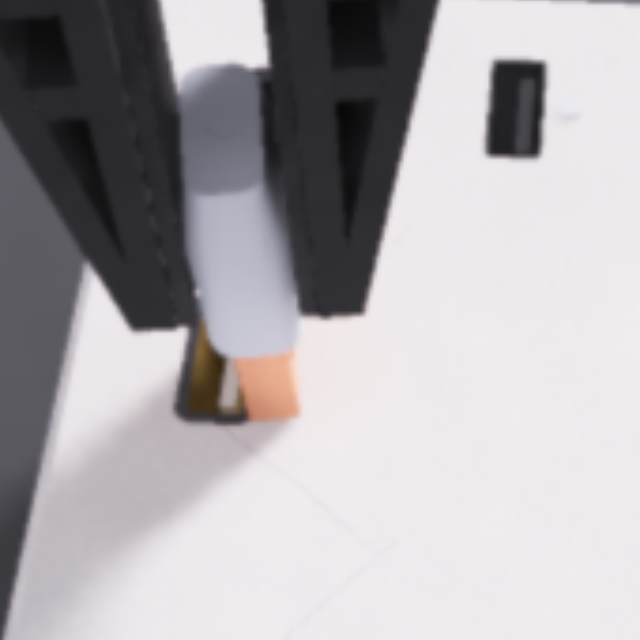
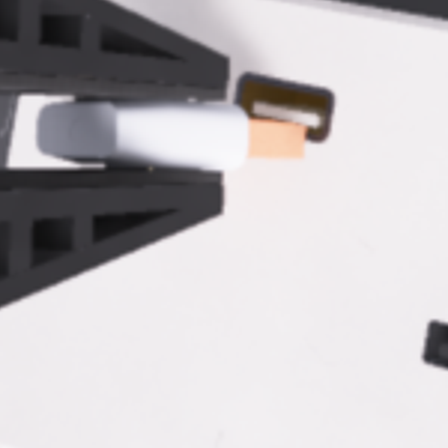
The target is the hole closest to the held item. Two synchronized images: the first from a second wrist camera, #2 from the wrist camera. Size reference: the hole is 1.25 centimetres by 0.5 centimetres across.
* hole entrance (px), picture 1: (223, 356)
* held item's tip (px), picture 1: (271, 362)
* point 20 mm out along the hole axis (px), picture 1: (192, 193)
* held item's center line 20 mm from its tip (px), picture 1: (240, 218)
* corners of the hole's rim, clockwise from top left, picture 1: (205, 299), (260, 302), (242, 415), (185, 412)
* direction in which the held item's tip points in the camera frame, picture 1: [0.02, 0.36, 0.93]
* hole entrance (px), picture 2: (283, 107)
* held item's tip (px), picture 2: (267, 141)
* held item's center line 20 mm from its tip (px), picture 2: (148, 134)
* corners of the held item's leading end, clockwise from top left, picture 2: (230, 122), (307, 123), (305, 160), (228, 158)
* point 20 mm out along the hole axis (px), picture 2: (180, 101)
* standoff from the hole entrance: 0.7 mm
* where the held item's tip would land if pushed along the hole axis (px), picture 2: (270, 141)
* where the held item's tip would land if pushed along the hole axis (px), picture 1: (272, 367)

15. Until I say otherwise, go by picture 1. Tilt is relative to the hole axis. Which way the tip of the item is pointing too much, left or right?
It points too much to the right.

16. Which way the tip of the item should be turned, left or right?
It should be turned to the left.

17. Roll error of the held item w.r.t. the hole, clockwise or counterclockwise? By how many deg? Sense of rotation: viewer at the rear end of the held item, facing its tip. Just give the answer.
9.5° counterclockwise

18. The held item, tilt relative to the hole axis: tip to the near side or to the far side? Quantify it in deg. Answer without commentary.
5.2° to the far side

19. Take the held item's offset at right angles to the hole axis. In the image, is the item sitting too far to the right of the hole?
Yes

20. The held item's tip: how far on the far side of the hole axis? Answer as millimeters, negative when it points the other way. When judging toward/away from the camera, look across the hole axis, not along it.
-2.0

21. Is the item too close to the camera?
Yes.
